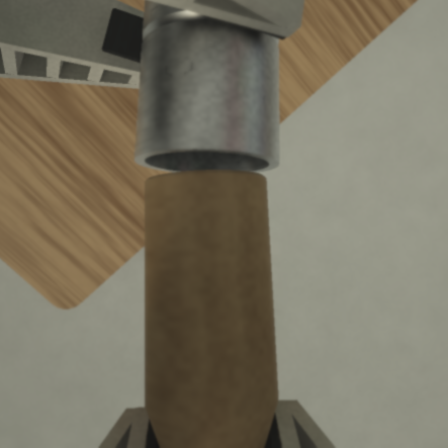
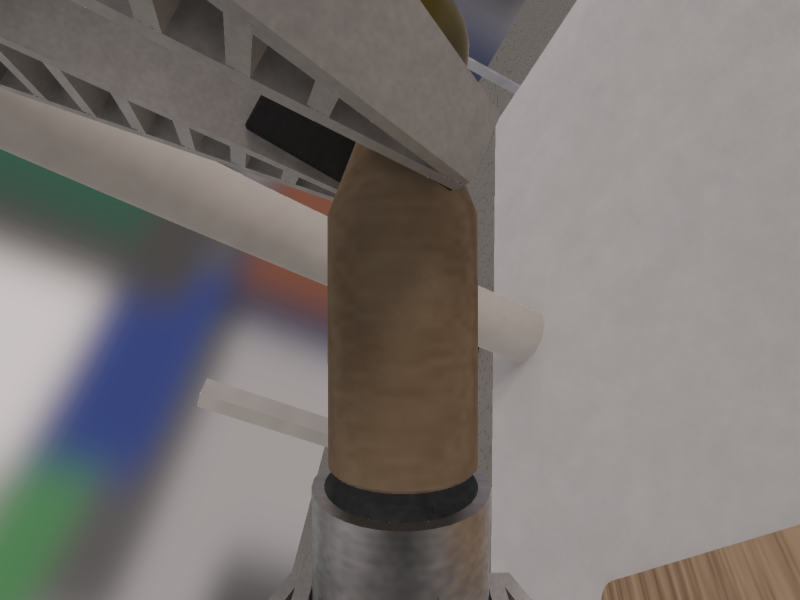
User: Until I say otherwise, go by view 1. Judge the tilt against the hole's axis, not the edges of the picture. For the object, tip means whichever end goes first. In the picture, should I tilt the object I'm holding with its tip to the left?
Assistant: No

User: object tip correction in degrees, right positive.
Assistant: 3
